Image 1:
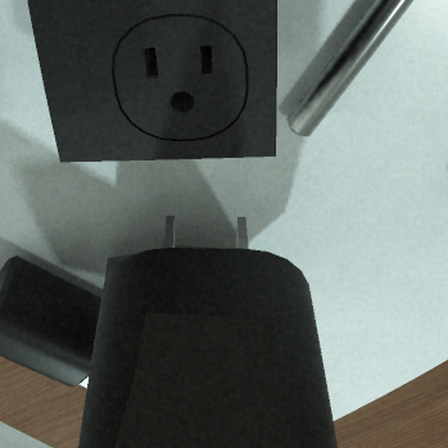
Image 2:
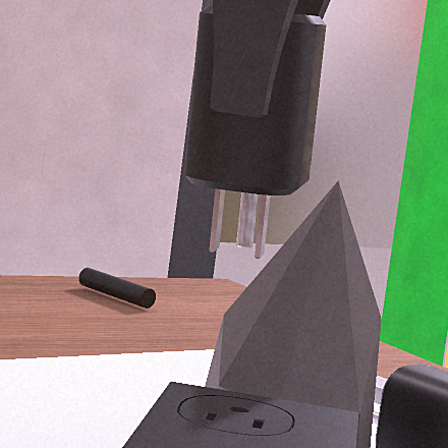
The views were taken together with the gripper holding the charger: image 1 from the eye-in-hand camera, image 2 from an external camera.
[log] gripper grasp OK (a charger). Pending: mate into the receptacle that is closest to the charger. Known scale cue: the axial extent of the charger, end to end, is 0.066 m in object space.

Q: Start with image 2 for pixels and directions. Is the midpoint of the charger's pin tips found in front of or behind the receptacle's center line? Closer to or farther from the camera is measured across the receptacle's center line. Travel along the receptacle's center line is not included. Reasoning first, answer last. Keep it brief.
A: Image 2: tip at (240, 250), receptacle at (236, 414)
Image 1: tip at (205, 249), receptacle at (180, 81)
Let g be the gap along the axis, d the offset away from image 2's camera, and s the offset to the right in image 2
s ≈ -4.9 mm
In image 2 it looks 44.6 mm out along the axis: 0.96 g + 0.28 d = 44.6
In image 1 it looks 30.5 mm out along the axis: 0.49 g + 0.84 d + 0.23 s = 30.5
Solving: g = 42.8 mm, d = 12.7 mm
Answer: Behind
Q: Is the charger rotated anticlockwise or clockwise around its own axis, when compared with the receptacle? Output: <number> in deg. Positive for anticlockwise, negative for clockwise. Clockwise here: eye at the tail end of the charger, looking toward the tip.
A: -4
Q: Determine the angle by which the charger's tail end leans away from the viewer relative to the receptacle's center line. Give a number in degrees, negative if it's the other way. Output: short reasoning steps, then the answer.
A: If it were straight, the charger would be seen about 81° from end-on
It's seen about 79° from end-on
Its tail end leans 81 - 79 = 2° toward the viewer, so its tip points away from the viewer
Answer: -2
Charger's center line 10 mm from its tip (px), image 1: (205, 287)
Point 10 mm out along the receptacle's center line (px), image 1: (177, 103)
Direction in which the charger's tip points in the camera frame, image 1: [-0.03, -0.50, 0.87]
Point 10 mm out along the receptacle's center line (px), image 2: (241, 378)
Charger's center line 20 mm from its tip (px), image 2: (247, 179)
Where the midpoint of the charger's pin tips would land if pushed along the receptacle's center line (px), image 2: (220, 399)
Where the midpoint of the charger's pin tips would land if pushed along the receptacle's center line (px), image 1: (208, 123)
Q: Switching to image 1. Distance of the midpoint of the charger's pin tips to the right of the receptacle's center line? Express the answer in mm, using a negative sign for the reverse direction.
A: 7.4
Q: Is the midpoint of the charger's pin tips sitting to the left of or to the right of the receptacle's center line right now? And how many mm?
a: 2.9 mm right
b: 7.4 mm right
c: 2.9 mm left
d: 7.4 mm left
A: b
